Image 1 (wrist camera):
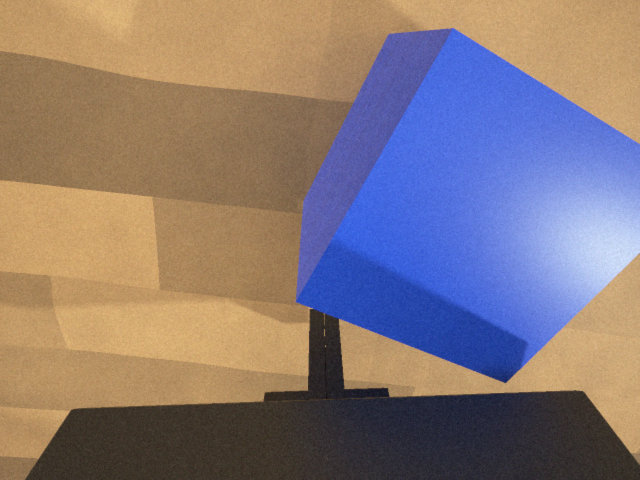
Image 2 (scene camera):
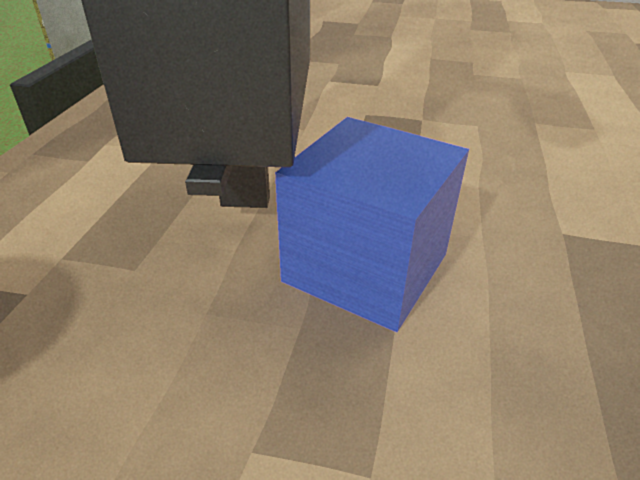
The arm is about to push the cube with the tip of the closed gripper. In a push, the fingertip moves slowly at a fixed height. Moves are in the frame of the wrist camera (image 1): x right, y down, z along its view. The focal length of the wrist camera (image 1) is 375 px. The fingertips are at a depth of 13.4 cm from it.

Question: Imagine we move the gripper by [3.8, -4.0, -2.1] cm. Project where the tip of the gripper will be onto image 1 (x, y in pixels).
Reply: [452, 217]

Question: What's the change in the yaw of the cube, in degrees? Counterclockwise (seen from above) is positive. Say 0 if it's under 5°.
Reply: 29
